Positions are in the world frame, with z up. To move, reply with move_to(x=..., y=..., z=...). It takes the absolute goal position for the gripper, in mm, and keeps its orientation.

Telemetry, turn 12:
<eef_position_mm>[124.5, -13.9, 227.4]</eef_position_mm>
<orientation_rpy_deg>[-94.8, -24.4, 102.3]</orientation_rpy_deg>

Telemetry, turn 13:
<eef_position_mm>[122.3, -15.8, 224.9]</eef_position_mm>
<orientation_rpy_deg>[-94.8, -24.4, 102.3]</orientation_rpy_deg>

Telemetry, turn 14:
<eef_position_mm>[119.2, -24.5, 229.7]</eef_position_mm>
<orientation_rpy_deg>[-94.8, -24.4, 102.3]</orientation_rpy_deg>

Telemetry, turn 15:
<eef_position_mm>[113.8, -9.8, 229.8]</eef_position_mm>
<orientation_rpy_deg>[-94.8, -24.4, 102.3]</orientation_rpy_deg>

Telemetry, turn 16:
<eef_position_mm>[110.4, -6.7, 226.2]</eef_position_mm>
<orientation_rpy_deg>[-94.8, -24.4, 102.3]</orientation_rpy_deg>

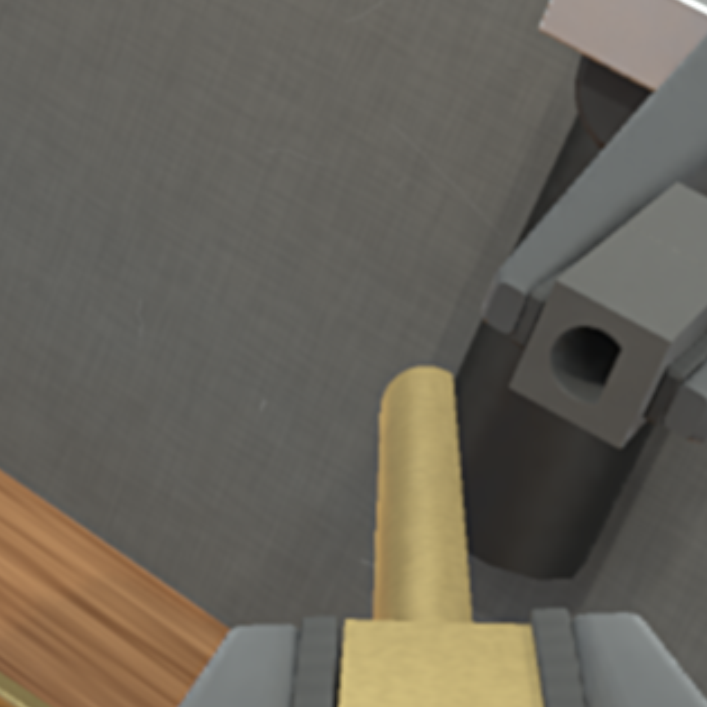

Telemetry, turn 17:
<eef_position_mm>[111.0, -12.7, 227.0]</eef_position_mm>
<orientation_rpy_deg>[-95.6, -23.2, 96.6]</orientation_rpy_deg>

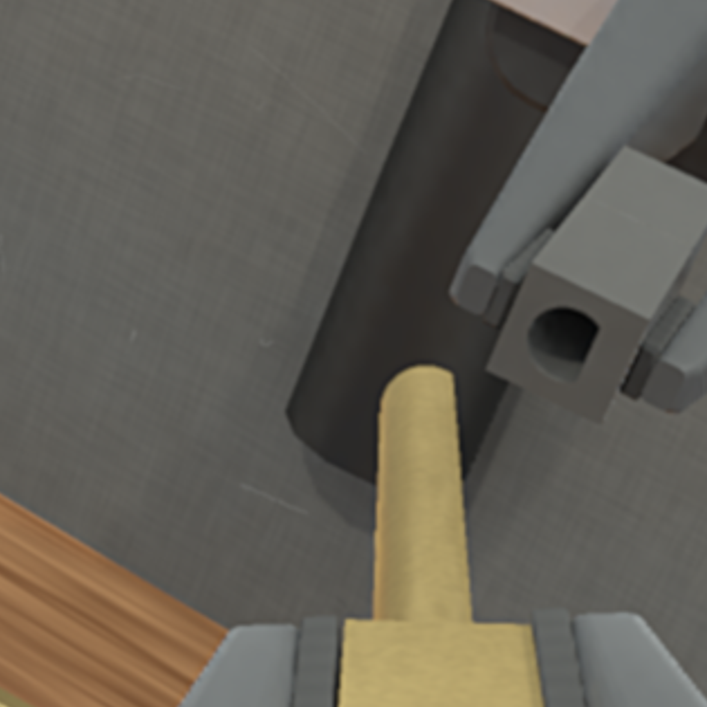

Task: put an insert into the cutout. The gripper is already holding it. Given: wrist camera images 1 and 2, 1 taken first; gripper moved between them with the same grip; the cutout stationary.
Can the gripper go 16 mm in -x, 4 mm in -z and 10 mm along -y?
move_to(x=95.0, y=-22.7, z=223.0)
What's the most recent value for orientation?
[-95.6, -23.2, 96.6]
